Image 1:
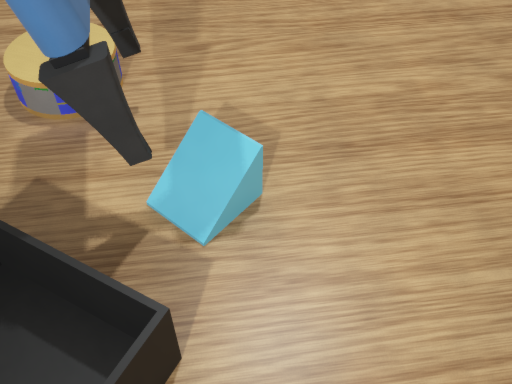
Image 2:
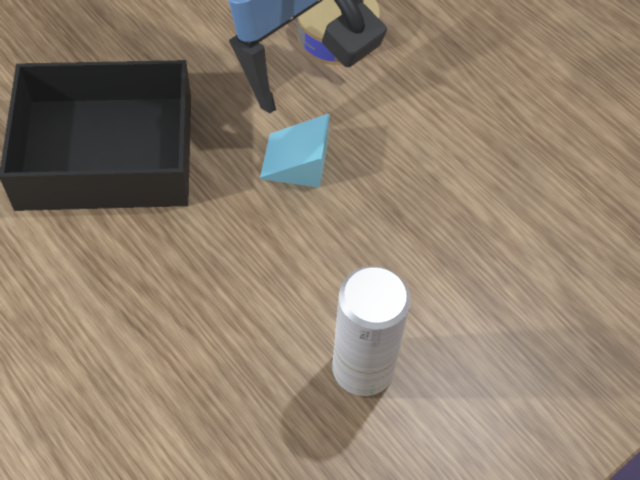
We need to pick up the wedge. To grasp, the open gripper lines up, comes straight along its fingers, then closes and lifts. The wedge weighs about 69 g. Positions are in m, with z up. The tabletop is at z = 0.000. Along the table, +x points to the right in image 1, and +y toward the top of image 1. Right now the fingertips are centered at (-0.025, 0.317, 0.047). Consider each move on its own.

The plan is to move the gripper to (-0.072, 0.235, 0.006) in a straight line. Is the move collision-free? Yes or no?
No

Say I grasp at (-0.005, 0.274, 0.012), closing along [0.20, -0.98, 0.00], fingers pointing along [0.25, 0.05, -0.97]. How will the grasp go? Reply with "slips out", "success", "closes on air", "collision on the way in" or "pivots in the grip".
slips out

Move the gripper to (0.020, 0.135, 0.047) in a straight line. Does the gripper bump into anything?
Yes.
